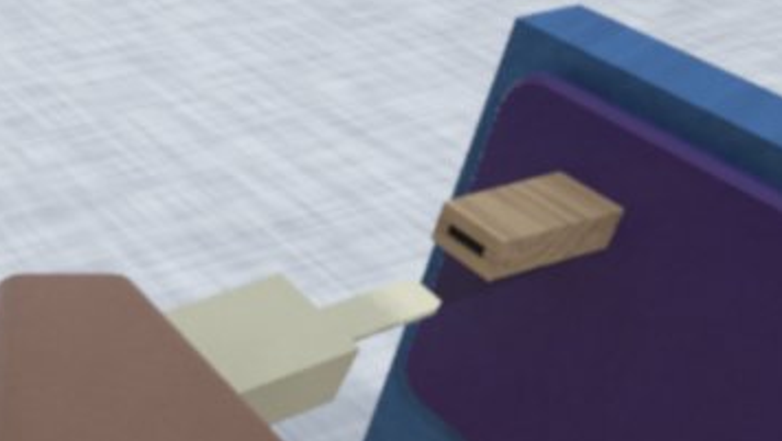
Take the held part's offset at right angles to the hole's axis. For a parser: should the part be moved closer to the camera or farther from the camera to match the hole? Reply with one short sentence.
It should be moved farther from the camera.
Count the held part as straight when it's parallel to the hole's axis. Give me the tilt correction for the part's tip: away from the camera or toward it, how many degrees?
Toward the camera, 3°
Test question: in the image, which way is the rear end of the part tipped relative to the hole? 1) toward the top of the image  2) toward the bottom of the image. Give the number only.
2
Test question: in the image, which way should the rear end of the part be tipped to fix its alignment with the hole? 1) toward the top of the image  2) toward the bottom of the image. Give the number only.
1
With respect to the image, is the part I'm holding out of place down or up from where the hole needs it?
down
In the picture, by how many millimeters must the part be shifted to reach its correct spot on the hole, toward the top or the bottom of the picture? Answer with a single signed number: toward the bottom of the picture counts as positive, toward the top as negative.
-3.4 mm
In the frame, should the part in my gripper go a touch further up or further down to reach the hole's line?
up
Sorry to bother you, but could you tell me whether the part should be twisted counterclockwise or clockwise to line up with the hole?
Counterclockwise
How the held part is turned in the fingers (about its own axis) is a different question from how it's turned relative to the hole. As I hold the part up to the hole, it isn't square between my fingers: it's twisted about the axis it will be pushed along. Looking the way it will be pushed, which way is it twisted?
Clockwise
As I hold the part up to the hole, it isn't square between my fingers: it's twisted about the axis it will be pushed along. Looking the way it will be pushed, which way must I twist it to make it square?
Counterclockwise
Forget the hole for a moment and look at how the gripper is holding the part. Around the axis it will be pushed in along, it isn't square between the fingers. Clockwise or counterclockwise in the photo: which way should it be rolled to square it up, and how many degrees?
counterclockwise, 7 degrees
